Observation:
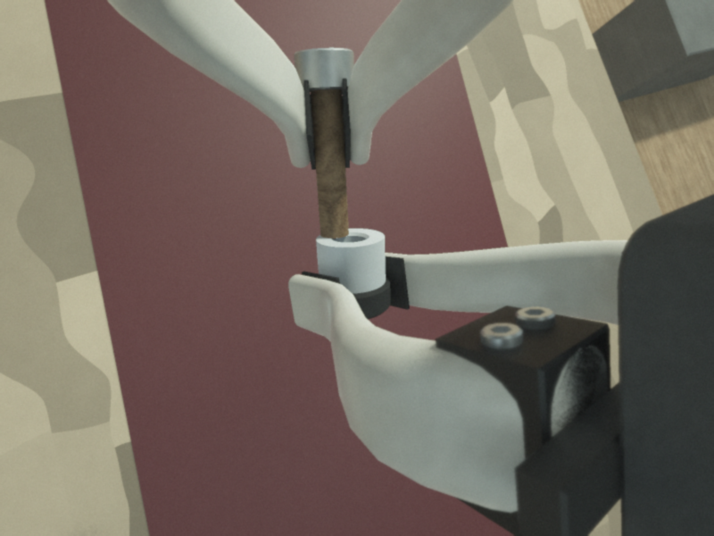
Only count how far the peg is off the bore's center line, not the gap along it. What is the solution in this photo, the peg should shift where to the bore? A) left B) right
B

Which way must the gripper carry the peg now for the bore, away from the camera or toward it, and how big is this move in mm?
Toward the camera, 3.7 mm.
